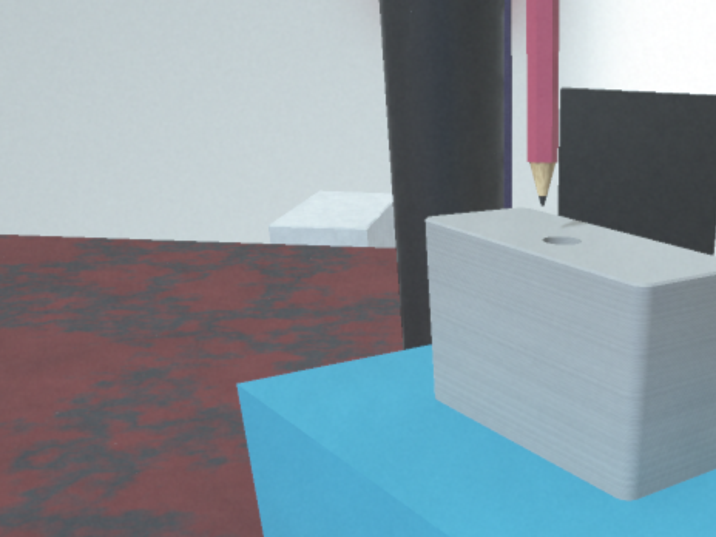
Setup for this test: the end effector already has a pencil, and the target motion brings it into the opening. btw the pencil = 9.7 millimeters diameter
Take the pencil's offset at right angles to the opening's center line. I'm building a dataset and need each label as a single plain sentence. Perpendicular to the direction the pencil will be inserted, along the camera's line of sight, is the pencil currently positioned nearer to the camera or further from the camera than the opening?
It is positioned further from the camera.

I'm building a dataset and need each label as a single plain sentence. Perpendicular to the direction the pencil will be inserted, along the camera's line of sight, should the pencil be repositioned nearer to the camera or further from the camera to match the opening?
It should be repositioned nearer to the camera.

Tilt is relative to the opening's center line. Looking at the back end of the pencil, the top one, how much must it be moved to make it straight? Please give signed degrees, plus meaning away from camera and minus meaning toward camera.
-5°

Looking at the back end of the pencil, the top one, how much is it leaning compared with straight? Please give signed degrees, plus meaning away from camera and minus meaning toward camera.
+5°

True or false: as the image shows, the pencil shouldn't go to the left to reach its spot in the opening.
True

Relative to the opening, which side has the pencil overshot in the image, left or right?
Left
